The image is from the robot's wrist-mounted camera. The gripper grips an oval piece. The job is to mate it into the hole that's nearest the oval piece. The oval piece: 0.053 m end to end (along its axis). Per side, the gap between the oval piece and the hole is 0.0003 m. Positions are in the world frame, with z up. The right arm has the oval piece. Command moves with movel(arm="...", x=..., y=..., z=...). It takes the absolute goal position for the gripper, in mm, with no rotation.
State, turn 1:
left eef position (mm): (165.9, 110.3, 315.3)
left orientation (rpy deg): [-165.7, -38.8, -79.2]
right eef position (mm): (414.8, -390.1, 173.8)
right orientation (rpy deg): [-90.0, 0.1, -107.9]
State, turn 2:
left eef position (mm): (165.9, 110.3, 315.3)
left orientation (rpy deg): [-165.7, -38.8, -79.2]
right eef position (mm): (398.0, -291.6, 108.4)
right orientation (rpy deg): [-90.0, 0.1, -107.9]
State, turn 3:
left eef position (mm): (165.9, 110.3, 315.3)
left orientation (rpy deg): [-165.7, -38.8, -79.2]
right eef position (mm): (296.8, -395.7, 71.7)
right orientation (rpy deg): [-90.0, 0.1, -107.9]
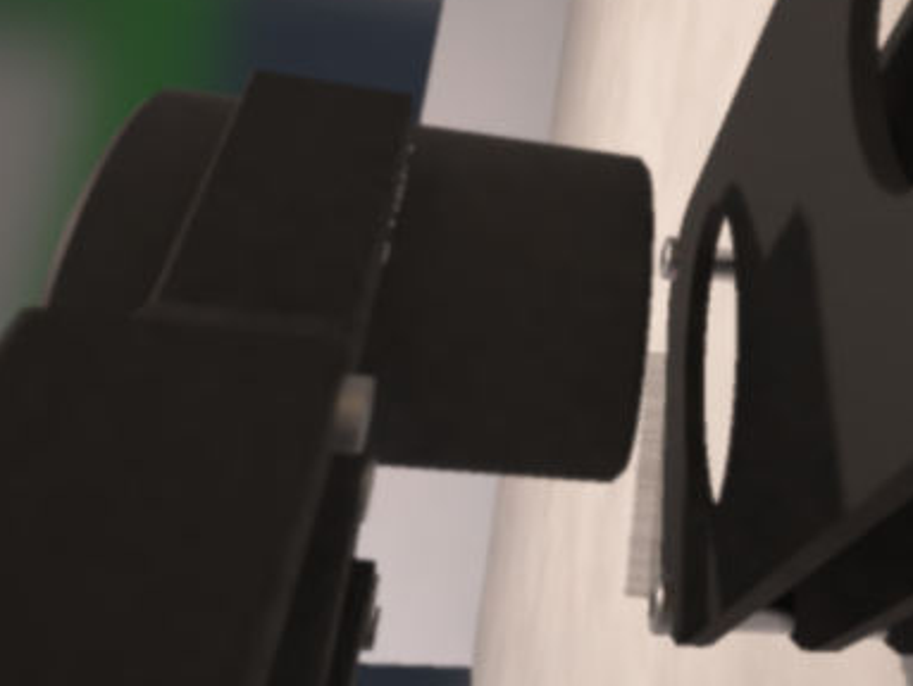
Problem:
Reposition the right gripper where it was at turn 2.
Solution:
movel(arm="right", x=398.0, y=-291.6, z=108.4)
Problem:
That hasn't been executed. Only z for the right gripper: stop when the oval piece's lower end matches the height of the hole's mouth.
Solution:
movel(arm="right", x=296.8, y=-395.7, z=61.9)
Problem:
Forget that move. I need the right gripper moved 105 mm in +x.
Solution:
movel(arm="right", x=401.8, y=-395.7, z=71.7)
